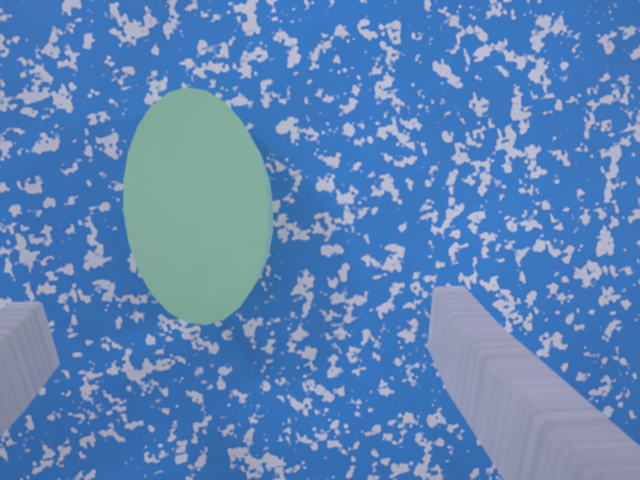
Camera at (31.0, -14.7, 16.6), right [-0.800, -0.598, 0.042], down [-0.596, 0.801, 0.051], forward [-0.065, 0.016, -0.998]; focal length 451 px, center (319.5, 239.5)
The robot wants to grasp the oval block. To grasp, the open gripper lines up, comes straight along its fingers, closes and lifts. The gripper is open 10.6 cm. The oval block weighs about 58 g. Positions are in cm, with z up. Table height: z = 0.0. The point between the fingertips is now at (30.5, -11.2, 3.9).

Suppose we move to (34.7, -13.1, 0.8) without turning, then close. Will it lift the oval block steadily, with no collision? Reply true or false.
true
